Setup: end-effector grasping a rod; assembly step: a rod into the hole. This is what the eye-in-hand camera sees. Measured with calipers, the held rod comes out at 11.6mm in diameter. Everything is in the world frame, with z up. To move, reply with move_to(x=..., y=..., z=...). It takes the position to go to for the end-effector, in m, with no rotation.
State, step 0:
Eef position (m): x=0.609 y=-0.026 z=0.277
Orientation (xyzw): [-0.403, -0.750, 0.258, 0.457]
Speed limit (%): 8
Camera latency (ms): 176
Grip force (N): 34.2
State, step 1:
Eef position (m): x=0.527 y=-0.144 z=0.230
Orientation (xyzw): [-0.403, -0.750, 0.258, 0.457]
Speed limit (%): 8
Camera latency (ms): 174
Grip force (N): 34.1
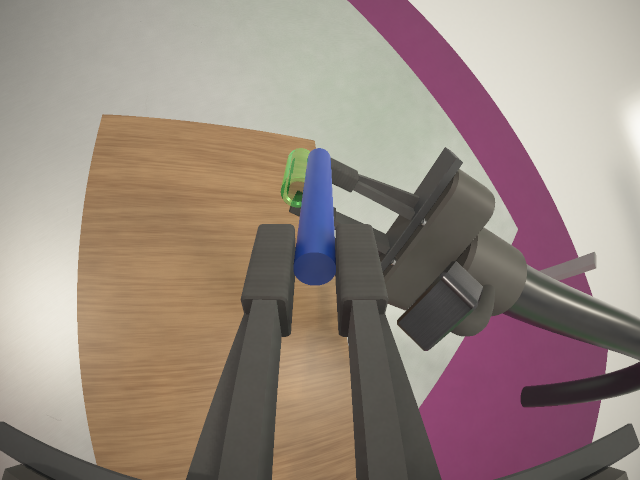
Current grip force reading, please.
34.1 N
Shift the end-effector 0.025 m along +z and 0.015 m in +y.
move_to(x=0.527, y=-0.129, z=0.255)
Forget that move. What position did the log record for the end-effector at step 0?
x=0.609 y=-0.026 z=0.277
